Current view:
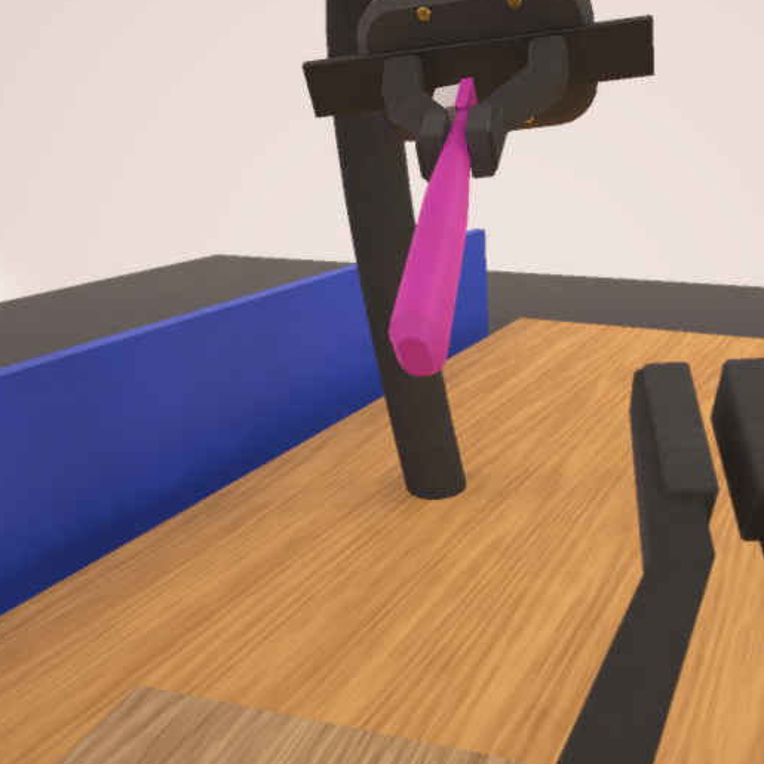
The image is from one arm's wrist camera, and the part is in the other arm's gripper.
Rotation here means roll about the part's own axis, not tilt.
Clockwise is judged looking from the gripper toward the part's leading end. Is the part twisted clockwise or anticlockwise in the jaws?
clockwise
